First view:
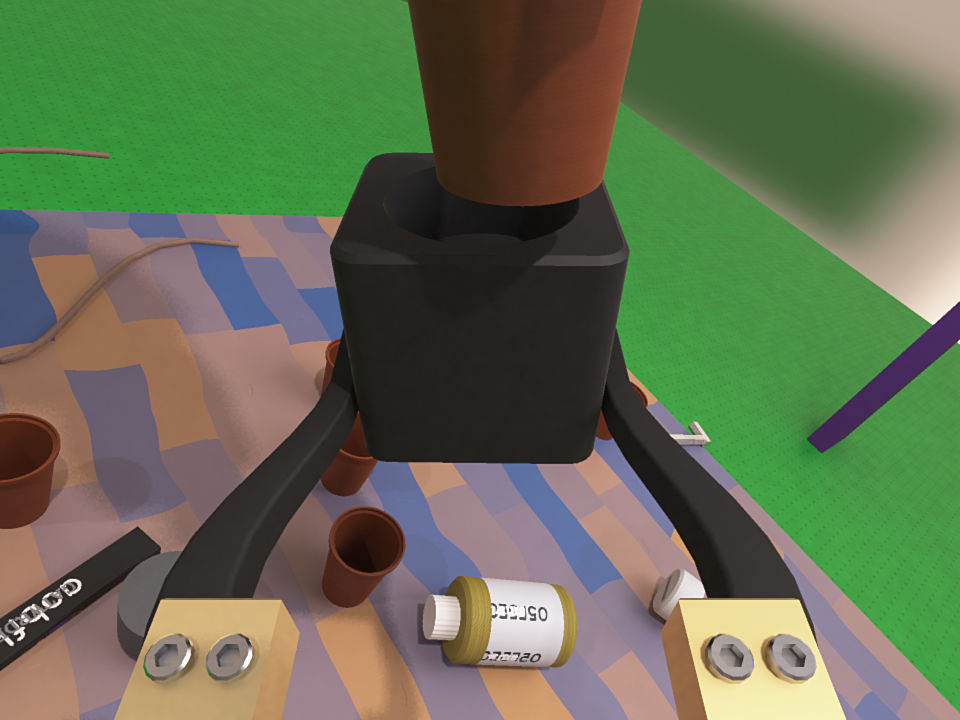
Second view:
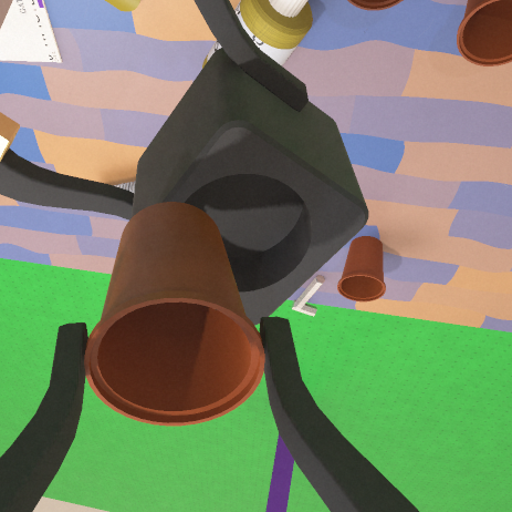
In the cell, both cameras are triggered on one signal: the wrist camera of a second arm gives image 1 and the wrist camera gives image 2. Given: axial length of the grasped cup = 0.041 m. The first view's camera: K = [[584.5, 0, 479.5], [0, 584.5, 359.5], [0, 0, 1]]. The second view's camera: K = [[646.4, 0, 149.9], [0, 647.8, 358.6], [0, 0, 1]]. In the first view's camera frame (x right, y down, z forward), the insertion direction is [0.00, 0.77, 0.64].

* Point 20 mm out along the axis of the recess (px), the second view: x=245, y=285
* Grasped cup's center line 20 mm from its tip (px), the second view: x=172, y=299
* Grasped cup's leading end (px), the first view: x=519, y=172
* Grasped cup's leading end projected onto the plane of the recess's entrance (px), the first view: x=516, y=244
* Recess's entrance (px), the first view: x=481, y=198
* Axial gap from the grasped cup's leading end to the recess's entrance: 11.9 mm
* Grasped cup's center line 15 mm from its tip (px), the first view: x=522, y=61
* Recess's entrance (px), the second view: x=241, y=237
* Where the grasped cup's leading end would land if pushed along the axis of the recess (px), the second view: x=171, y=219
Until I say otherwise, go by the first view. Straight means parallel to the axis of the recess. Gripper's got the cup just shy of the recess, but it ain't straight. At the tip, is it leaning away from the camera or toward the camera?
Toward
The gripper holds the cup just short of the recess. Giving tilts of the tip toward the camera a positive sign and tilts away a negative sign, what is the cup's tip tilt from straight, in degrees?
+2°
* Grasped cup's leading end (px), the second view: x=170, y=246
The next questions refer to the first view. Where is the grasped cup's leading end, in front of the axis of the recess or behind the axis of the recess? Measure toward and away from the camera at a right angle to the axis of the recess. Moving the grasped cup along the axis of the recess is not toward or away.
In front
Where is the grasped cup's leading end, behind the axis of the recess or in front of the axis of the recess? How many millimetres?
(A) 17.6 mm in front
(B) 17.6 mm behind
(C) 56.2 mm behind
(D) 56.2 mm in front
A
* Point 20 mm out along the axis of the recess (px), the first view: x=481, y=82
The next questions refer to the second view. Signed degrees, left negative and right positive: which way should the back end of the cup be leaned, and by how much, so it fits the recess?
-2°
